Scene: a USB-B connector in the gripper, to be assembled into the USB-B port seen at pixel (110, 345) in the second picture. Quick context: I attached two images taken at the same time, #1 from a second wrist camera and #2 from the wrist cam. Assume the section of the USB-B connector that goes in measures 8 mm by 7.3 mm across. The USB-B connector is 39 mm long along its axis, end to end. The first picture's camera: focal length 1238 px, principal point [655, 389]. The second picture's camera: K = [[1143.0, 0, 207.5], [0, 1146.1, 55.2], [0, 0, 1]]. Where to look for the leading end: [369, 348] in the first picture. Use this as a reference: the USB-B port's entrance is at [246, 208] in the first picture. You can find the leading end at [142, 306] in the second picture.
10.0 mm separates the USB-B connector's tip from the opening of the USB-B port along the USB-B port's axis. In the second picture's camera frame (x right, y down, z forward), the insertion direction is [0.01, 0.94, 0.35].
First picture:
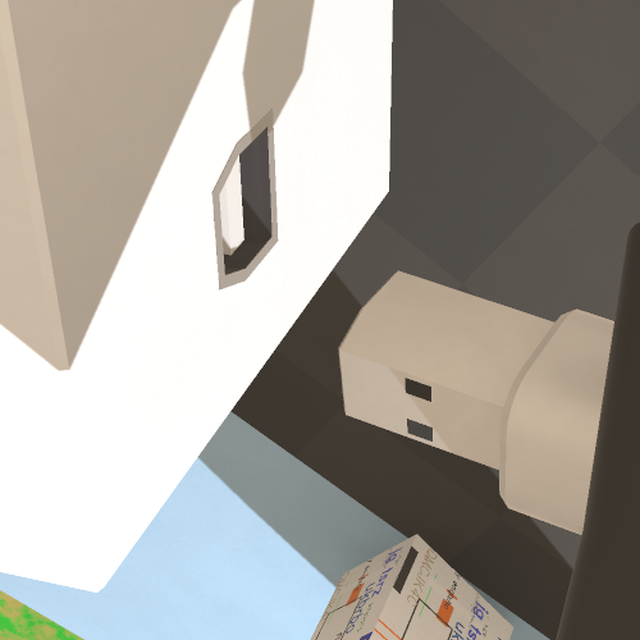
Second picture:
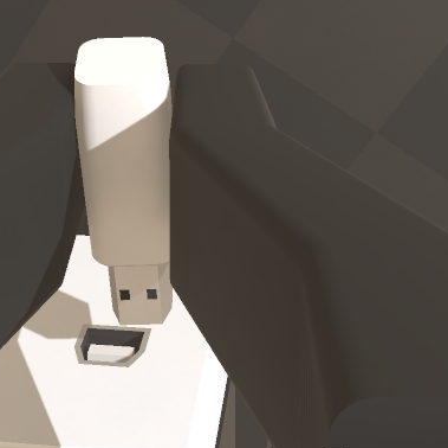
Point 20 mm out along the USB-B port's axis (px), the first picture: [542, 268]
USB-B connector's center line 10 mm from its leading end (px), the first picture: [507, 396]
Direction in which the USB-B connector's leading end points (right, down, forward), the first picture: [-0.93, -0.31, 0.20]
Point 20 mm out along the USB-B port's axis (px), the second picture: [105, 221]
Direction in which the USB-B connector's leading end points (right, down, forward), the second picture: [0.04, 0.84, 0.54]
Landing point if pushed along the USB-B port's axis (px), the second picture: [144, 368]
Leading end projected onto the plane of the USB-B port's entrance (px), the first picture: [221, 317]
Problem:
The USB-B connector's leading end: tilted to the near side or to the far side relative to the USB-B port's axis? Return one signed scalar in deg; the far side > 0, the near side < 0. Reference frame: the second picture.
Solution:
12
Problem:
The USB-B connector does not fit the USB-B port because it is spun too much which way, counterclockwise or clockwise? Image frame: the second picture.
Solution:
counterclockwise
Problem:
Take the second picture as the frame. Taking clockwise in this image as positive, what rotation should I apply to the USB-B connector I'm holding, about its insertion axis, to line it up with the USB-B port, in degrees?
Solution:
+7°
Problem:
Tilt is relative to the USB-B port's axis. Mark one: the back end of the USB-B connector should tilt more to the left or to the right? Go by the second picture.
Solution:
right
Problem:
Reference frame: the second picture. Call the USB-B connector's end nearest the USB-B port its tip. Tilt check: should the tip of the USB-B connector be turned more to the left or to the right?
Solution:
left
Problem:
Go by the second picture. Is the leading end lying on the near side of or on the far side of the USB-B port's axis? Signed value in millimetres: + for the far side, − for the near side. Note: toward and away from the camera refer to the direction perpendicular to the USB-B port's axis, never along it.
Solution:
-6
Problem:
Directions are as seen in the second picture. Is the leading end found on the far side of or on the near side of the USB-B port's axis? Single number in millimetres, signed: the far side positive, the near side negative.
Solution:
-6
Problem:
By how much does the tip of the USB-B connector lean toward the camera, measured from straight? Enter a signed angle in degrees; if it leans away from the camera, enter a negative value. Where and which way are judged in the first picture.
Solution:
-10°
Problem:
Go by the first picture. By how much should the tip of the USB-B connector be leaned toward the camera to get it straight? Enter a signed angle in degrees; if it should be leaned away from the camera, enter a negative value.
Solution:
10°
